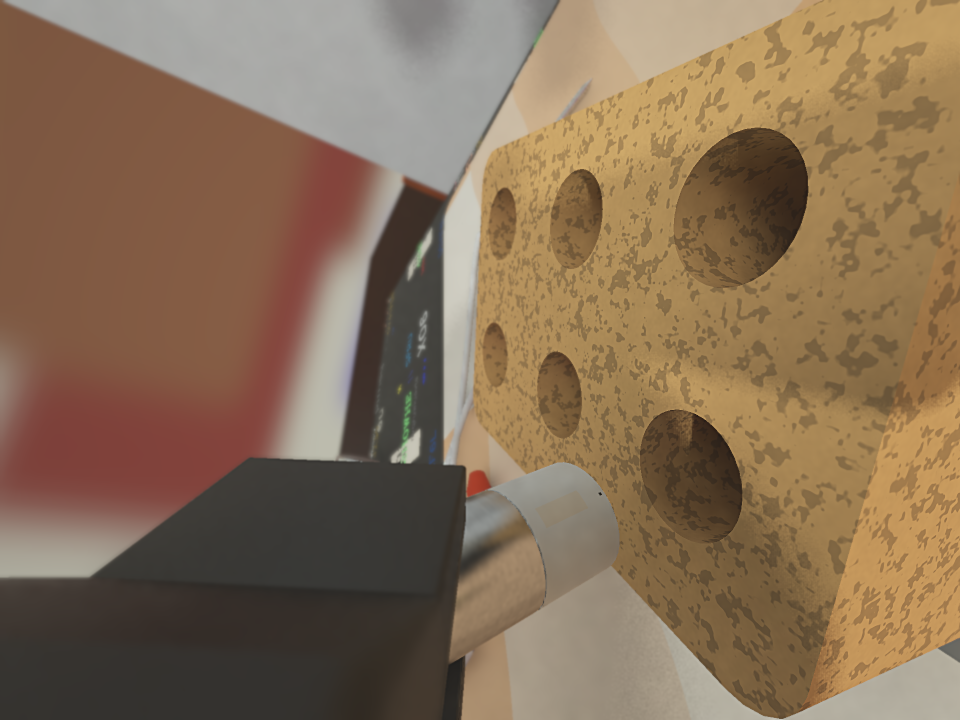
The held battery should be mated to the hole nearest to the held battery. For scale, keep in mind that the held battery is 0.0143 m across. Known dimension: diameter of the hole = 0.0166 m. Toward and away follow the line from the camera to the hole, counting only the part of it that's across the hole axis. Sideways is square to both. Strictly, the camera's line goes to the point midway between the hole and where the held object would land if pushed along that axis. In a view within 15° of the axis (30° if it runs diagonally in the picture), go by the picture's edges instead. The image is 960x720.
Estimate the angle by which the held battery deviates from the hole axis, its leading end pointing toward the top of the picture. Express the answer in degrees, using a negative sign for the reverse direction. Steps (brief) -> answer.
Leading end at (577, 514)
10 mm back along its center line: (518, 543)
If it were straight, that would be at (508, 528)
The difference has a component of 16.5 px toward the bottom of the picture
At about 8.79 px/mm, that's 16.5 / 8.79 = 1.9 mm
Its back end leans asin(1.9 / 10) = 11° that way, so its leading end points toward the top of the picture
So: 11

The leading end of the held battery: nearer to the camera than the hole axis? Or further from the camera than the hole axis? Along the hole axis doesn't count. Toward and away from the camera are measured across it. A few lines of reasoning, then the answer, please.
Leading end at (577, 514), hole at (684, 474)
Gap along the axis ≈ 12.0 mm
Pushed straight in, it lands at (650, 500)
Its miss has a component of 40.1 px further from the camera
Scale that way ≈ 5.07 px/mm
Offset = 40.1 / 5.07 = 7.9 mm
So: Further

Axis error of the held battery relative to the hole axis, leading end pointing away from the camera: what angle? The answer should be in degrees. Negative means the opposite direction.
9

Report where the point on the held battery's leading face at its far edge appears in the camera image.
(547, 520)

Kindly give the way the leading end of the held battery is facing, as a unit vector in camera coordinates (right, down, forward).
[0.83, -0.16, 0.54]

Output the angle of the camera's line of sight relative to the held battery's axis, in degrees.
52
